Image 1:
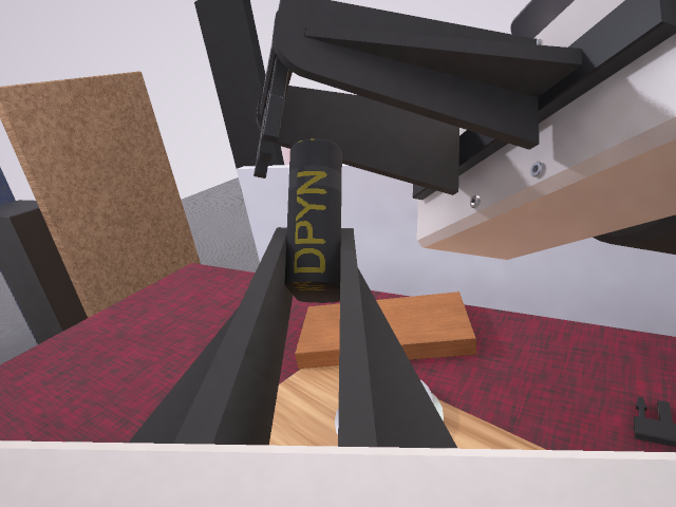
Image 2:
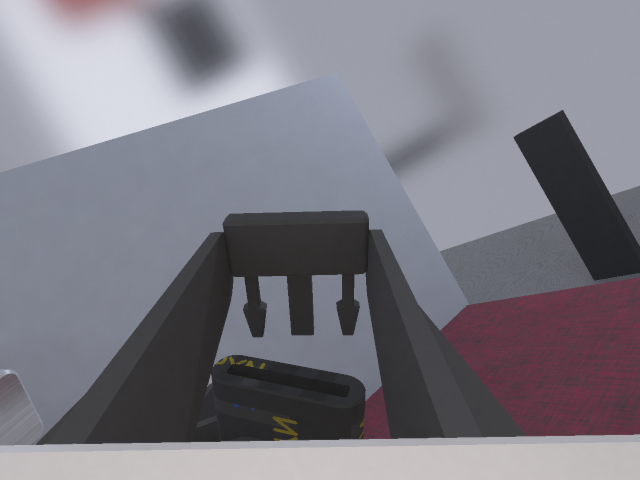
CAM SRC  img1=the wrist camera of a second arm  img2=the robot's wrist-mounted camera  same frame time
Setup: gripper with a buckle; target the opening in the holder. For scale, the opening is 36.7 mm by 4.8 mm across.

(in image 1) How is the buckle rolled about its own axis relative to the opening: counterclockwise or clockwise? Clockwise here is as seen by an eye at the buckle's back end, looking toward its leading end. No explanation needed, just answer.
Counterclockwise
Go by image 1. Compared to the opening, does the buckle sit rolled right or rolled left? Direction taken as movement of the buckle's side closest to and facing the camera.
Right
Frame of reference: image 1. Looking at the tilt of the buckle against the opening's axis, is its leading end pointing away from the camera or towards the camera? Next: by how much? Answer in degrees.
Away, 1 degree
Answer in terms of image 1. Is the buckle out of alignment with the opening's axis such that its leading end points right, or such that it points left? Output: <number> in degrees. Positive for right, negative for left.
-6
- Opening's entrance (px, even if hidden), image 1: x=321, y=175
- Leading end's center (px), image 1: x=264, y=159
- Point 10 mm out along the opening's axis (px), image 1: x=322, y=144
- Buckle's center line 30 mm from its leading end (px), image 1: x=279, y=69
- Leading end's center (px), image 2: x=303, y=332
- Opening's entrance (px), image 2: x=286, y=379
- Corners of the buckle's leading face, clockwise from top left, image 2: x=253, y=329, x=353, y=327, x=353, y=335, x=251, y=337
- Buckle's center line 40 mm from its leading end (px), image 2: x=296, y=219
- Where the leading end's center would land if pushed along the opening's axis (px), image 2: x=303, y=344
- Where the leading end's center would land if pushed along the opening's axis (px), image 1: x=263, y=174
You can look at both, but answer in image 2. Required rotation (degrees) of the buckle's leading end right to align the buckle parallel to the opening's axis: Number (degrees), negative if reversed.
-2
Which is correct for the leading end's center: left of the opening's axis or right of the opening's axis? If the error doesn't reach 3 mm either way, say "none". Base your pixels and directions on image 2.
Right
